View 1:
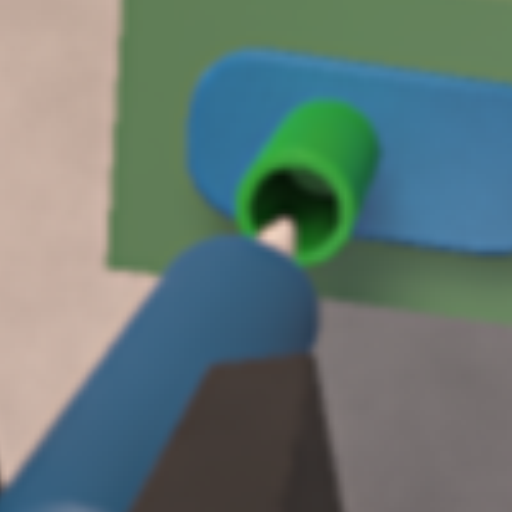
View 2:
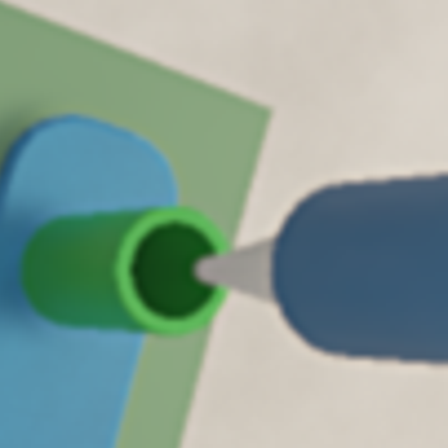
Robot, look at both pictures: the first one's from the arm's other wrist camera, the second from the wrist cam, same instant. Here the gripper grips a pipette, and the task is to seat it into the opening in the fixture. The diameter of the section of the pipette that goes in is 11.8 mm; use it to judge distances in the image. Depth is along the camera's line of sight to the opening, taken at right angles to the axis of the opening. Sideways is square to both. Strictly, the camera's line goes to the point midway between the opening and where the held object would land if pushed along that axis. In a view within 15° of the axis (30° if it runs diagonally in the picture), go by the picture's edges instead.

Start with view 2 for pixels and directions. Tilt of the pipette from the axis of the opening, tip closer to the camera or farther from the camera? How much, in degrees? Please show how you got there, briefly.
Tip at (205, 270)
30 mm back along its center line: (333, 269)
If it were straight, that would be at (334, 269)
The difference has a component of 0.3 px closer to the camera
At about 8.47 px/mm, that's 0.3 / 8.47 = 0.0 mm
Its tail end leans asin(0.0 / 30) = 0° that way
Answer: 0 deg
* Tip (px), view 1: (284, 229)
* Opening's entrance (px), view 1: (294, 210)
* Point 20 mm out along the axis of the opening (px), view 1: (270, 254)
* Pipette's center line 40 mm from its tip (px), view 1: (225, 336)
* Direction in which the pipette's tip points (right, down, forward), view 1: [0.01, -0.32, 0.95]
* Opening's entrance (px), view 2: (175, 270)
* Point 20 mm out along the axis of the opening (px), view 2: (250, 270)
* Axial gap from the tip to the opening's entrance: 8.7 mm
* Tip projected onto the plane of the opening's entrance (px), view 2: (174, 270)
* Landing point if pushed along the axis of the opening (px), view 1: (294, 211)
